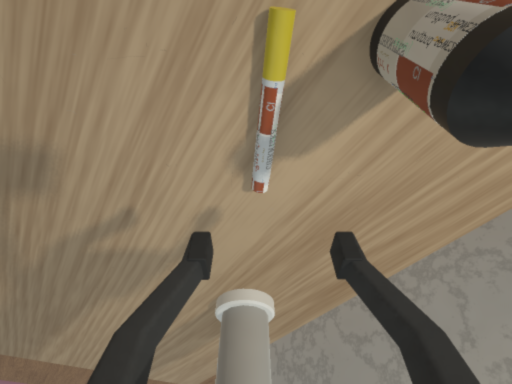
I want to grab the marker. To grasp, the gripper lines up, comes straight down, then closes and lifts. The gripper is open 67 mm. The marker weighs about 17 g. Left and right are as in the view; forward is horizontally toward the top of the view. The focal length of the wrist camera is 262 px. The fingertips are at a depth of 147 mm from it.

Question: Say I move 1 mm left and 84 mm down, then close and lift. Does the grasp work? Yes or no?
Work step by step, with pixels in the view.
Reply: Open fingertips: [223, 159] and [307, 159]
Their height above the table: 22 mm
Way in: clear.
Between the pads: nothing. They close 6 mm short of it.
Answer: No

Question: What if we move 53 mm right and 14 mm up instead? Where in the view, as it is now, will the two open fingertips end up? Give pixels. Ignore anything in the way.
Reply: [310, 262] and [438, 262]

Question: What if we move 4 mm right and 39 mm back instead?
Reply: [225, 280] and [327, 280]

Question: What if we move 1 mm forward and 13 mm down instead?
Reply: [214, 223] and [327, 223]

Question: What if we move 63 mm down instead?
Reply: [222, 175] and [312, 175]

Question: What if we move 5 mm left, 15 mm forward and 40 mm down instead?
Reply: [209, 177] and [314, 177]

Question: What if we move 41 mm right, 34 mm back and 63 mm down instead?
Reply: [275, 207] and [356, 207]
